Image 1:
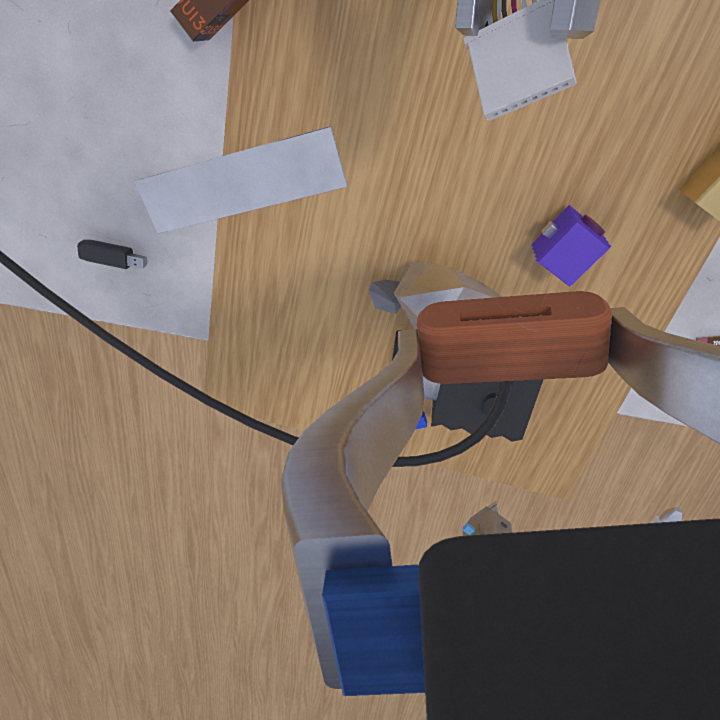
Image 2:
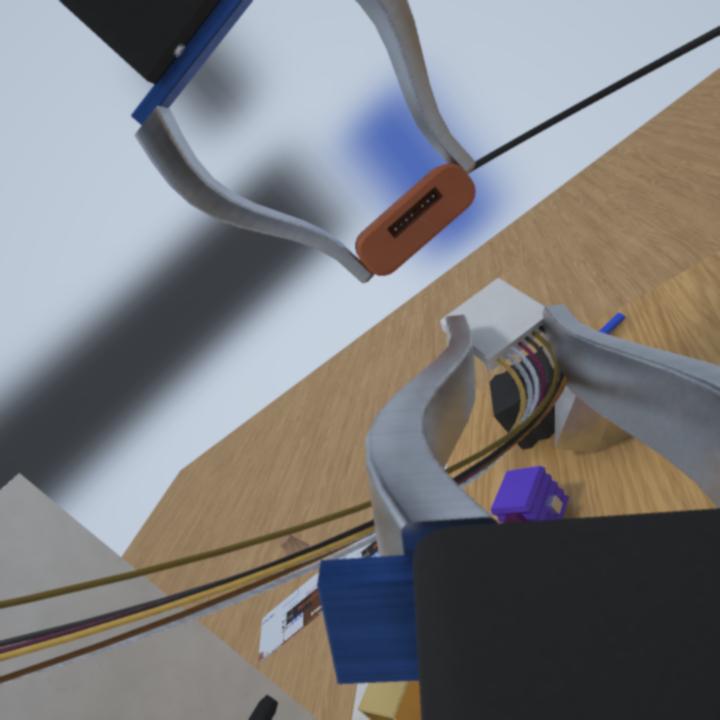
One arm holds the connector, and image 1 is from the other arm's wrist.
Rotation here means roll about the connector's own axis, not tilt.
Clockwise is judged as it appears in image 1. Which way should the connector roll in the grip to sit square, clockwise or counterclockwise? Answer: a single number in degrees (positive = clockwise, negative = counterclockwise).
-10.9
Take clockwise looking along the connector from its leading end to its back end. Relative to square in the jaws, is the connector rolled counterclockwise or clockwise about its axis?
clockwise
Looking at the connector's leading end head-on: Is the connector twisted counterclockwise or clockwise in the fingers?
clockwise
